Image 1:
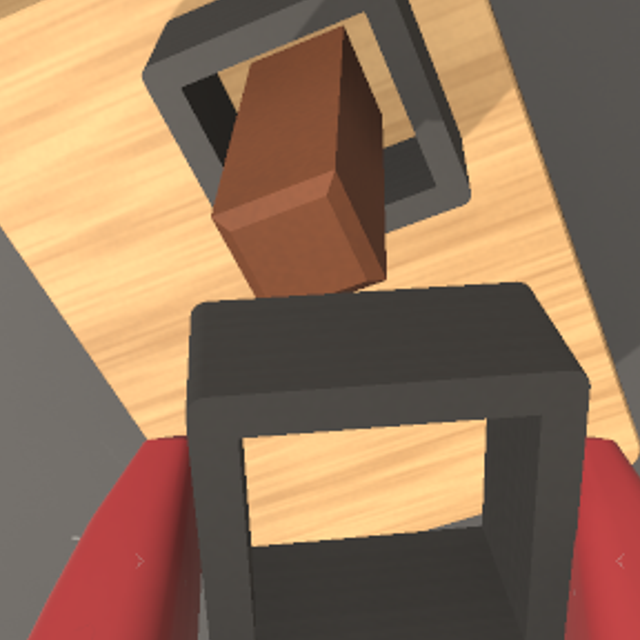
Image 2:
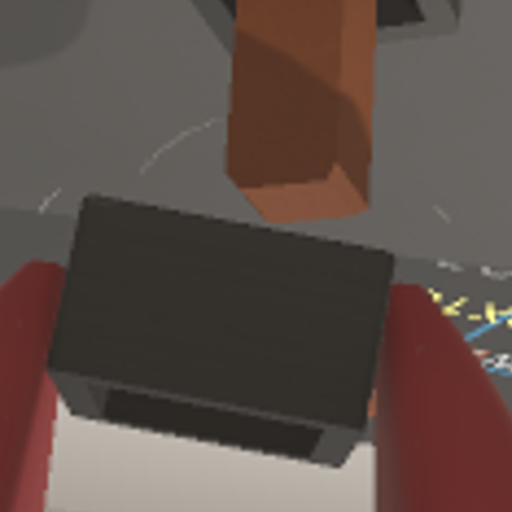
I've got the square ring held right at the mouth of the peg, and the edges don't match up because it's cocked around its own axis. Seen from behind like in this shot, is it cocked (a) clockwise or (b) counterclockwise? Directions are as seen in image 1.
a
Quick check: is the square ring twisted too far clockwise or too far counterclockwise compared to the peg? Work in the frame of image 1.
clockwise
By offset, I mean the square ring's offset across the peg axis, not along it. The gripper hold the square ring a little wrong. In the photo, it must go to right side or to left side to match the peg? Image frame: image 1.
Left side
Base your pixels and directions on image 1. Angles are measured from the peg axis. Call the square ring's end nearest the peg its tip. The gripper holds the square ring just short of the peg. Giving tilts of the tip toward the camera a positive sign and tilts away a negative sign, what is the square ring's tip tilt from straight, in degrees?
-8°
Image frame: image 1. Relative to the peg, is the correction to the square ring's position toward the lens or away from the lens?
Toward the lens
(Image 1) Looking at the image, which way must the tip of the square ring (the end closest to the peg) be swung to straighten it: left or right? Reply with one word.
right
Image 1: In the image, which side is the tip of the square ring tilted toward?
Left
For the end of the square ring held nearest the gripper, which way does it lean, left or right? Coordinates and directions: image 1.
right
